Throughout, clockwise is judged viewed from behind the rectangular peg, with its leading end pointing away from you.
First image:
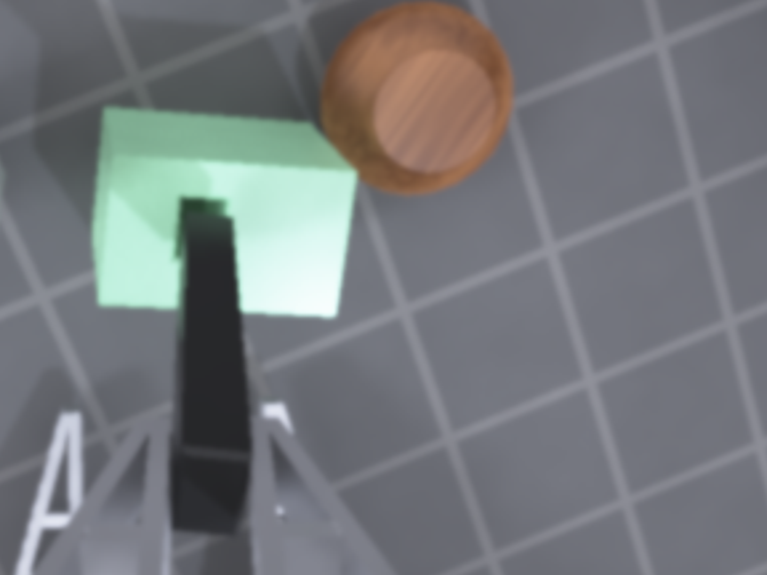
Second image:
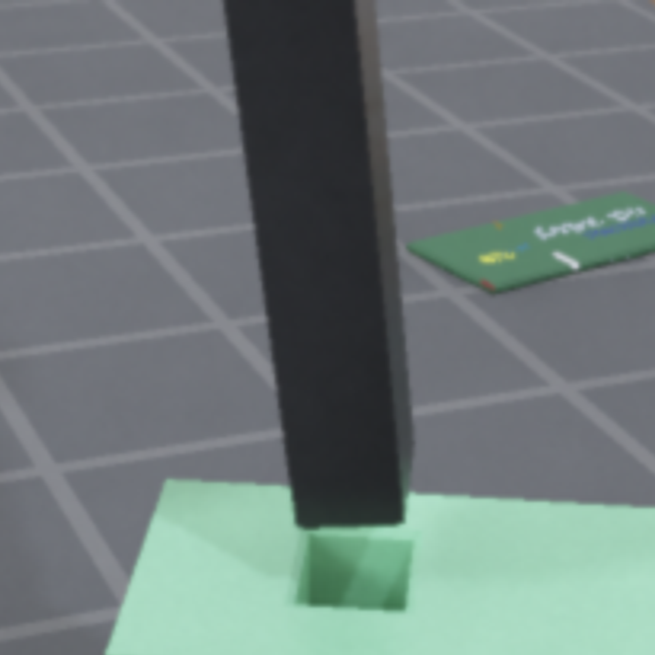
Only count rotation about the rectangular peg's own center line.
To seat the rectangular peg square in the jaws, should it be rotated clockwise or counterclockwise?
counterclockwise

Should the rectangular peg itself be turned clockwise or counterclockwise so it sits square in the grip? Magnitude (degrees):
8 degrees counterclockwise

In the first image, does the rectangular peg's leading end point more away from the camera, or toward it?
away
